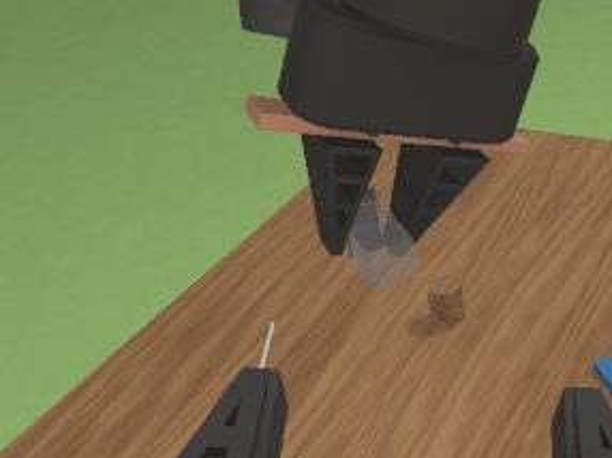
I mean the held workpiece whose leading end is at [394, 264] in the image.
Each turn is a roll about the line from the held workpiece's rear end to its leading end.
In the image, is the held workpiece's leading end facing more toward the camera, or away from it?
toward

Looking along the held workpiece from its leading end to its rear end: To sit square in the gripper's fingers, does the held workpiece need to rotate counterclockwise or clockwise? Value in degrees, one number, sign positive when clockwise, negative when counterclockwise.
23

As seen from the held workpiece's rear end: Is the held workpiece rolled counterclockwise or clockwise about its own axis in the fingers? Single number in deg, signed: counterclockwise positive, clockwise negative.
-23

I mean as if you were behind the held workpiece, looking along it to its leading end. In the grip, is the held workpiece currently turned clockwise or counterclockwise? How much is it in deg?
clockwise, 23°
